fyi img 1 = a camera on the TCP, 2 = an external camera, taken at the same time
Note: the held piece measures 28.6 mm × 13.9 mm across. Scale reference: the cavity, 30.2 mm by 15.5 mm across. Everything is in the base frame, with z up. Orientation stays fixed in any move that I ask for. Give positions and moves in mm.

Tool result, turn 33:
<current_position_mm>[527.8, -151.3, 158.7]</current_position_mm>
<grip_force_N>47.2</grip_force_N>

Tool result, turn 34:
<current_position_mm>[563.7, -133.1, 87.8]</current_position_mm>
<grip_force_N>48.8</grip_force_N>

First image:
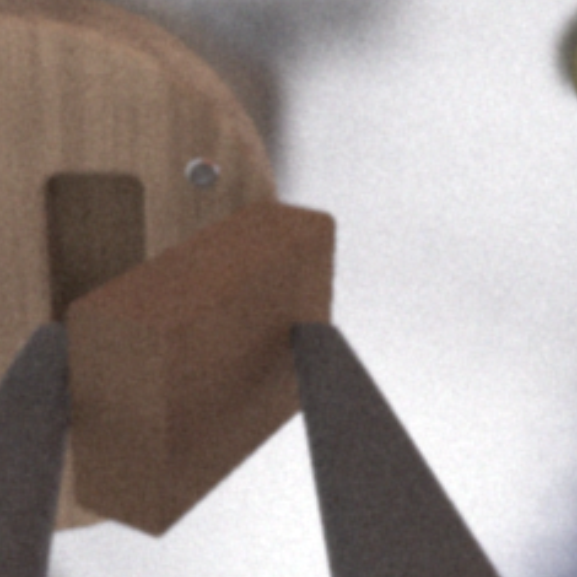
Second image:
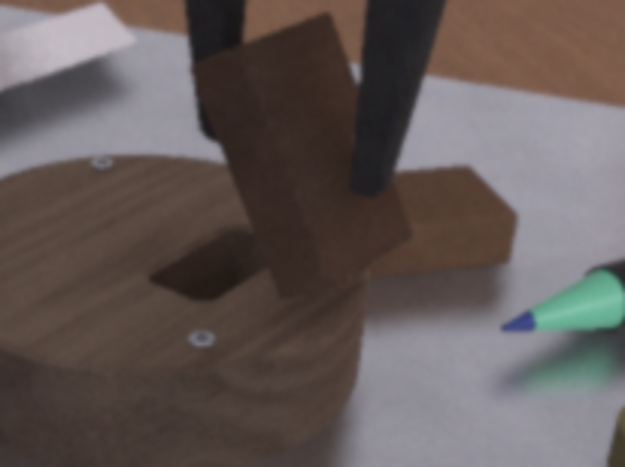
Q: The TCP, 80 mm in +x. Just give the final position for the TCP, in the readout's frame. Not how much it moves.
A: [643.7, -133.1, 87.8]
